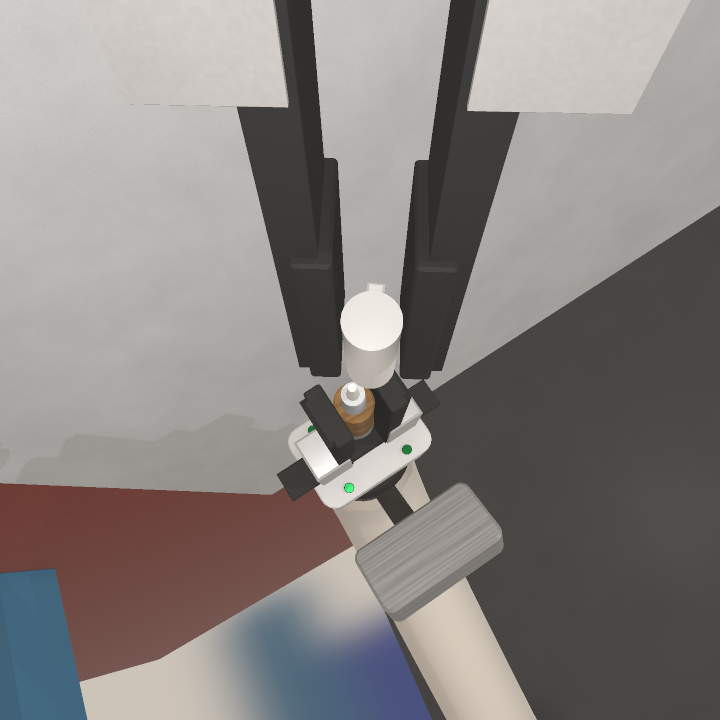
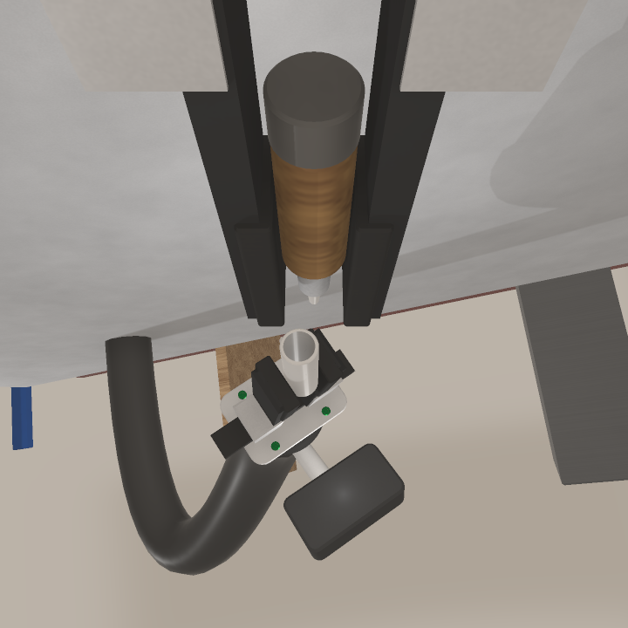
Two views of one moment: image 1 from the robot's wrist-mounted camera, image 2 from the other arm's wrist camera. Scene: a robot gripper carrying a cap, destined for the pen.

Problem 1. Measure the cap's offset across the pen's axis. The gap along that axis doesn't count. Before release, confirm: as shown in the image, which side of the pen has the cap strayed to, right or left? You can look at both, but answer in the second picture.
Left

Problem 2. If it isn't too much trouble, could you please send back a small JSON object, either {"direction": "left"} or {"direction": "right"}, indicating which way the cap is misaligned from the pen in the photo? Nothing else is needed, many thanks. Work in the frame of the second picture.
{"direction": "left"}

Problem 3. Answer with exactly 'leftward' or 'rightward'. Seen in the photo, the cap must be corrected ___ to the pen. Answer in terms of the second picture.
rightward

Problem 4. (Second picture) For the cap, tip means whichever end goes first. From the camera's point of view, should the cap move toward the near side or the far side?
Toward the far side.
